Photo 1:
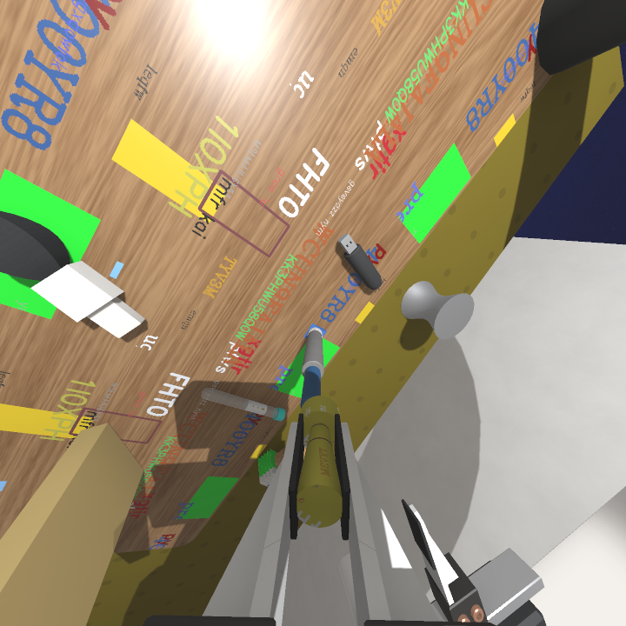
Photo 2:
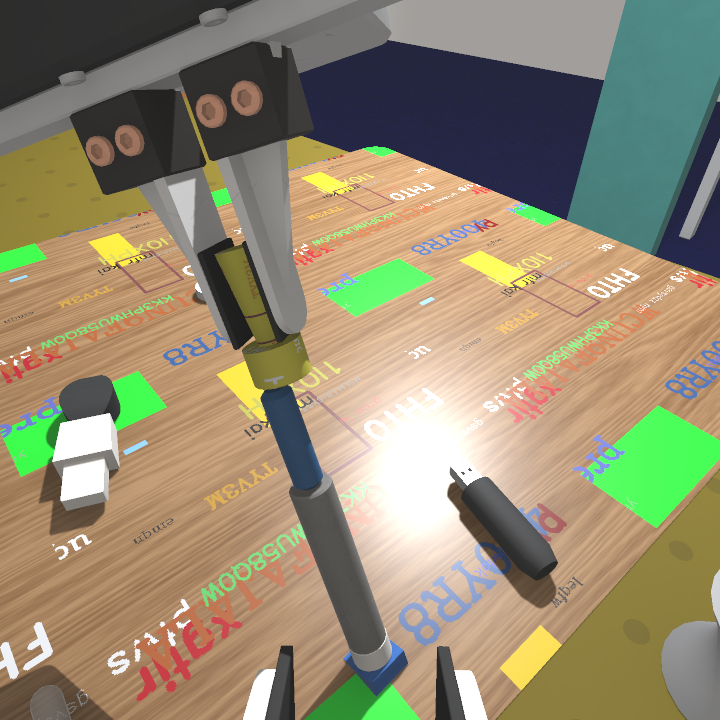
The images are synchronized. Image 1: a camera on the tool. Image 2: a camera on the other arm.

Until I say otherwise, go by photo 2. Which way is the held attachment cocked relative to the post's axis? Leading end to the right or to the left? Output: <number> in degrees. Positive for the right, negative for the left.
-1
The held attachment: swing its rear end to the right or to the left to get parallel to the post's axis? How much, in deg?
left, 1 degree
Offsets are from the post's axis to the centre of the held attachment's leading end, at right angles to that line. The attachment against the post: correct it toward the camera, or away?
away
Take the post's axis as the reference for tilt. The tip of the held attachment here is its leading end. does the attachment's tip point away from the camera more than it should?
no
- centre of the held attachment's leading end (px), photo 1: [319, 413]
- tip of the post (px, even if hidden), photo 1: [310, 408]
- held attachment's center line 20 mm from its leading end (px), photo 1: [319, 456]
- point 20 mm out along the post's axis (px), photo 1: [308, 450]
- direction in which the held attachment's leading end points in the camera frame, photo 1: [0.03, -0.14, 0.99]
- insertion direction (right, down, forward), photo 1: [0.02, -0.19, 0.98]
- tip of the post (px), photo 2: [274, 388]
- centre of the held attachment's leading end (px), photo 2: [283, 376]
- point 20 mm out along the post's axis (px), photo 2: [247, 315]
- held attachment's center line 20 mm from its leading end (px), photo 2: [257, 301]
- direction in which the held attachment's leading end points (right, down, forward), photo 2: [0.27, 0.91, 0.32]
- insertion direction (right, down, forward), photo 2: [0.27, 0.89, 0.37]
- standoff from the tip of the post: 2.8 mm
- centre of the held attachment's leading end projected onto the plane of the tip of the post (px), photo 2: [286, 386]
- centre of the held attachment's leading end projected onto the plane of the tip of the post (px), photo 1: [319, 408]
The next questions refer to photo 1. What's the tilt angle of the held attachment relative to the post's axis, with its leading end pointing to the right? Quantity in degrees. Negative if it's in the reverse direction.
+1
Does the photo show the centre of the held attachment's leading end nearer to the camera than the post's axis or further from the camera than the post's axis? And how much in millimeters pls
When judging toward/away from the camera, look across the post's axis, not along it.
0.0 mm
